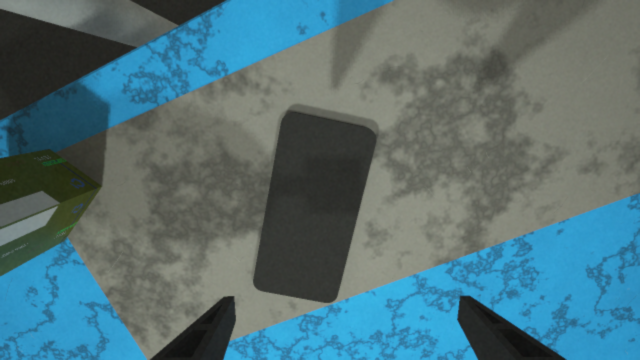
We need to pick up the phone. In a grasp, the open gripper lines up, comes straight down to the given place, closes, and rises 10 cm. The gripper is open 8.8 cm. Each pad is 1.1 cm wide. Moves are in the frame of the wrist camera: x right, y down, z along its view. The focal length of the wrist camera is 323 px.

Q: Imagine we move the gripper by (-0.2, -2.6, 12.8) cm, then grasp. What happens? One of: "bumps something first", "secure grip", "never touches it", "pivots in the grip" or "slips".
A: bumps something first
